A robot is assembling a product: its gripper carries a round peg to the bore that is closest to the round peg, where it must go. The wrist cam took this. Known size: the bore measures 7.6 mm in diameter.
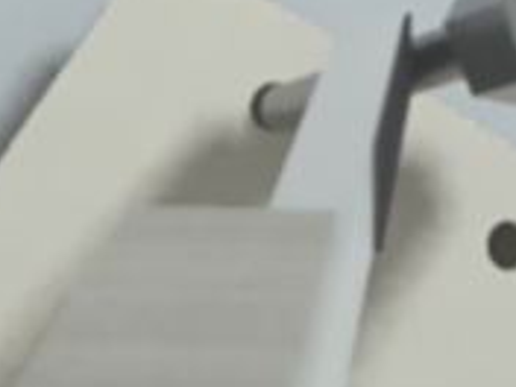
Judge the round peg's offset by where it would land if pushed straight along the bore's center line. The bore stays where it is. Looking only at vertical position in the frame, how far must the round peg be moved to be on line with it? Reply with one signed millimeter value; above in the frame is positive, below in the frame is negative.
+0.9 mm
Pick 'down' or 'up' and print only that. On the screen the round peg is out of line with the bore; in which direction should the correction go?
up
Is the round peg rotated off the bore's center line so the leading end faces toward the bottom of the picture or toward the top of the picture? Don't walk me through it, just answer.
Down
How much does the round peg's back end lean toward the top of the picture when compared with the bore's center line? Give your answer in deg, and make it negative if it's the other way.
4
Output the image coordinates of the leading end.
(283, 109)
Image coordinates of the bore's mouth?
(274, 106)
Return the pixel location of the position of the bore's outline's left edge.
(249, 105)
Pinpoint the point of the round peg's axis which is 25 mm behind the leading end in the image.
(374, 78)
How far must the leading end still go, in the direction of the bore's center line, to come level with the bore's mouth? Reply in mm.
Hard to tell when looking along the axis: probably 0 to 19 mm. A look from the side would help.
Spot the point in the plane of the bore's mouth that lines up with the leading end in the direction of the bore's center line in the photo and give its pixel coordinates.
(279, 112)
